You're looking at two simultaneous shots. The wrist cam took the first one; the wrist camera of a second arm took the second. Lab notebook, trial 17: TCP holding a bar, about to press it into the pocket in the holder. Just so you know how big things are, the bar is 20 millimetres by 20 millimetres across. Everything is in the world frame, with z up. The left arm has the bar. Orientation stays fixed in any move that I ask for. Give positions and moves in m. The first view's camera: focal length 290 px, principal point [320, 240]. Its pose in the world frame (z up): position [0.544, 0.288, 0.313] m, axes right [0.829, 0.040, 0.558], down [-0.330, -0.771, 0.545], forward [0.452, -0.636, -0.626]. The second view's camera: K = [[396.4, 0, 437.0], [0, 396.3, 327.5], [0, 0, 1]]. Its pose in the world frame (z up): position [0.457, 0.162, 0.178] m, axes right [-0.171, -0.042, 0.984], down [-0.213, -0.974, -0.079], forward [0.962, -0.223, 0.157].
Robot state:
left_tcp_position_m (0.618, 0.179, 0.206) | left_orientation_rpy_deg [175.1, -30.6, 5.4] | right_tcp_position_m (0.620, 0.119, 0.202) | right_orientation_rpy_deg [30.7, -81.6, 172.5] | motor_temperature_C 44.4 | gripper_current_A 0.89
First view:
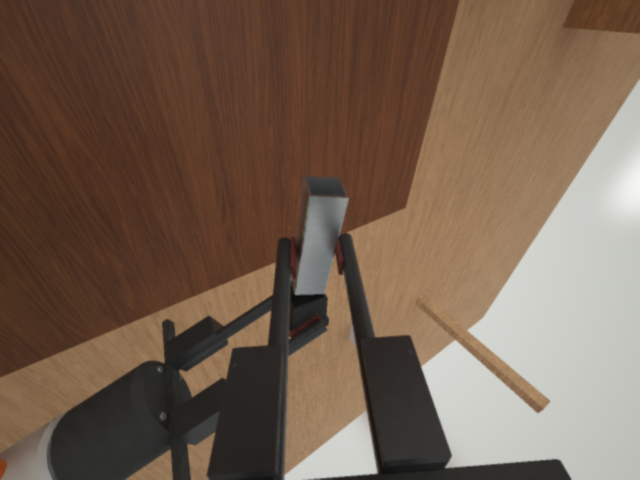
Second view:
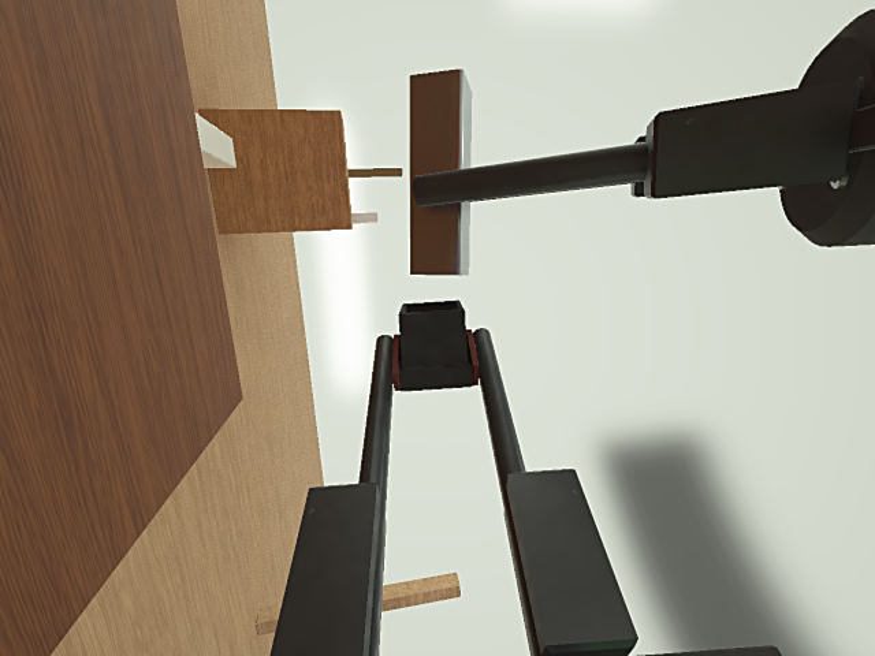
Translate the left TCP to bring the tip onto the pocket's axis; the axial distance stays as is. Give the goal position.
(0.618, 0.179, 0.201)
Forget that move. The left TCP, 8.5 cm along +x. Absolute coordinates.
(0.703, 0.179, 0.206)
